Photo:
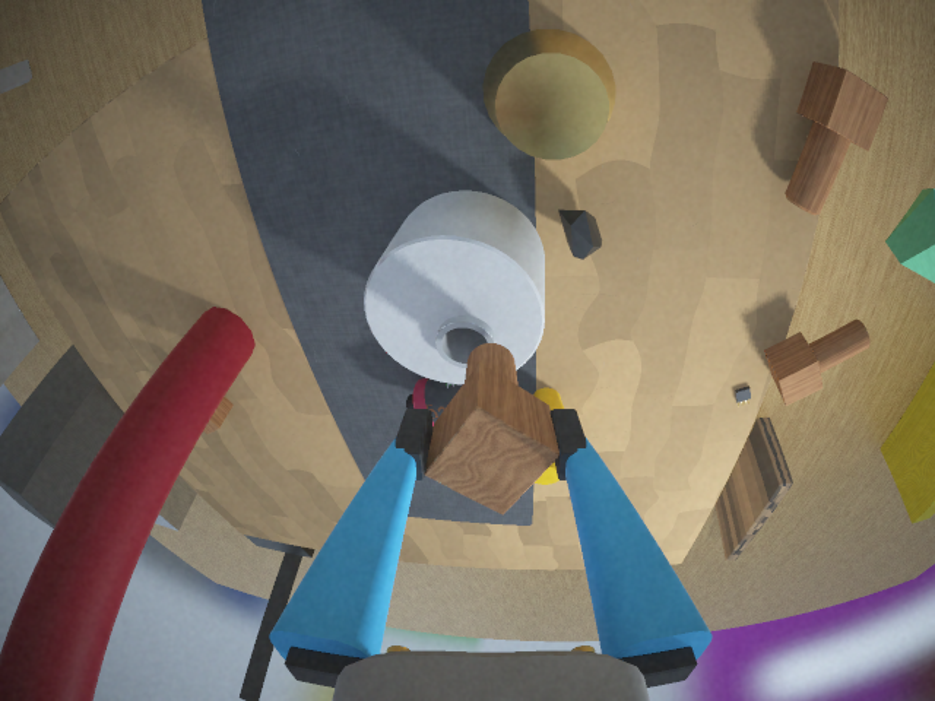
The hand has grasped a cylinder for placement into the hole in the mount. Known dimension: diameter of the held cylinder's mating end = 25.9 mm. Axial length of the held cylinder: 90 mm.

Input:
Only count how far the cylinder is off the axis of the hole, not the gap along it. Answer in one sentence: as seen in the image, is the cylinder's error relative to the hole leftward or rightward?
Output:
Its error is rightward.
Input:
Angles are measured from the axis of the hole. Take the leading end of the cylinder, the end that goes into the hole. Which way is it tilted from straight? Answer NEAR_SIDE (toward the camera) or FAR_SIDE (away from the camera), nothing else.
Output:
FAR_SIDE
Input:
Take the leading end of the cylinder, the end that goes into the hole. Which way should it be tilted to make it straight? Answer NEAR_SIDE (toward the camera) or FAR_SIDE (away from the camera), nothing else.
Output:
NEAR_SIDE
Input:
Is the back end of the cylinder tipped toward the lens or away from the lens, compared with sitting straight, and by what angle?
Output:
Toward the lens, 19°
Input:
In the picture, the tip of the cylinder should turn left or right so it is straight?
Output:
right
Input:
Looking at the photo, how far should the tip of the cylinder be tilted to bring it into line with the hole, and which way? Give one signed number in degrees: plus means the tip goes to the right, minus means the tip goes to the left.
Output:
3°
